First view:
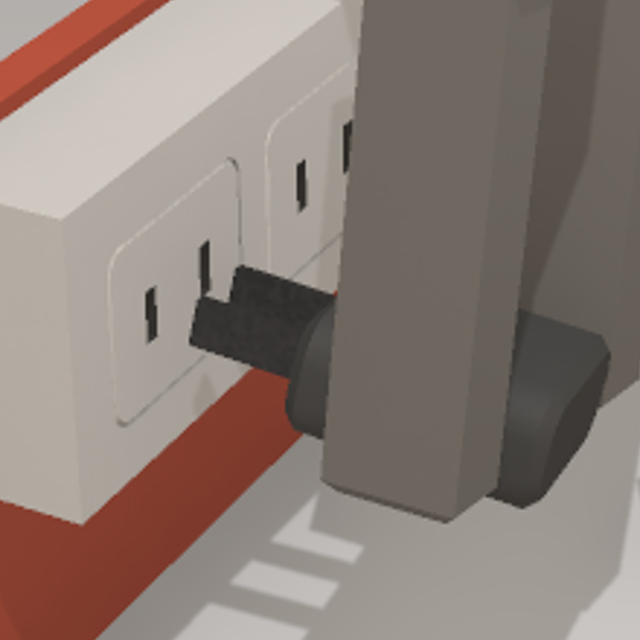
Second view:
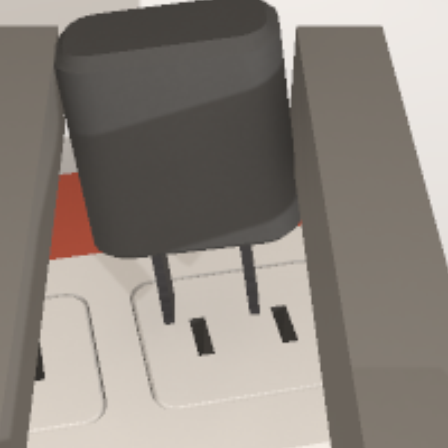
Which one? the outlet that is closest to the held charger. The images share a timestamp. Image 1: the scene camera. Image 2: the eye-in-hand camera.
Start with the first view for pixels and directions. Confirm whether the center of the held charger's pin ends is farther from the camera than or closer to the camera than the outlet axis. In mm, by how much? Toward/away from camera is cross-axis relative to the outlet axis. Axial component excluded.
5.2 mm farther
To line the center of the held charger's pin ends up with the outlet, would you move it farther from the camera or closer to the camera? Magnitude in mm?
5.2 mm closer
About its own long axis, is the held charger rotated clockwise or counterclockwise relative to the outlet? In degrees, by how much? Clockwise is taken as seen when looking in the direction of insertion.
11.1° clockwise
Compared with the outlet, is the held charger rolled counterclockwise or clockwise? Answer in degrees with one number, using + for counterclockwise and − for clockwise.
-11.1
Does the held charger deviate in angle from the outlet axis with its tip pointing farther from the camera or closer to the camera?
closer
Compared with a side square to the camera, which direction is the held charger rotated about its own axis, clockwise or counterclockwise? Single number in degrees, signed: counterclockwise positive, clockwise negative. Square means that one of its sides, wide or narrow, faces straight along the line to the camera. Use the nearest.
24.2
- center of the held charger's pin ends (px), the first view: x=213, y=303
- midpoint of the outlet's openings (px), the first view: x=178, y=291
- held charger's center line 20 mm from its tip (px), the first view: x=362, y=353
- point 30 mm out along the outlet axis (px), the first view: x=396, y=349
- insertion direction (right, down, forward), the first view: [-0.86, -0.23, 0.46]
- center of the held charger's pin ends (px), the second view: x=212, y=307
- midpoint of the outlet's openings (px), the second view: x=243, y=329
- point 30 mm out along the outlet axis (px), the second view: x=252, y=178
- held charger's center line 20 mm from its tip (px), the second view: x=193, y=198
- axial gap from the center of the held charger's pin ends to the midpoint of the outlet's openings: 2.4 mm
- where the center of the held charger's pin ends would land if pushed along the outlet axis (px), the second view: x=211, y=318
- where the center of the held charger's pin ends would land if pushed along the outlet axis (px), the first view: x=196, y=299
